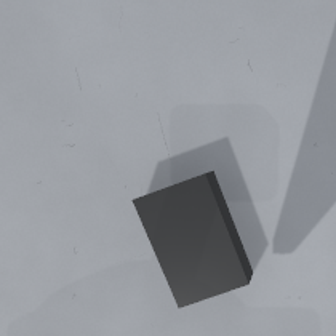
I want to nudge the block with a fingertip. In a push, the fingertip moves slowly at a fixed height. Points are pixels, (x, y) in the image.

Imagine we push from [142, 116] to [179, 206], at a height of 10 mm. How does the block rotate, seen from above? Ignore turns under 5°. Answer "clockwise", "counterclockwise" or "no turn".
no turn
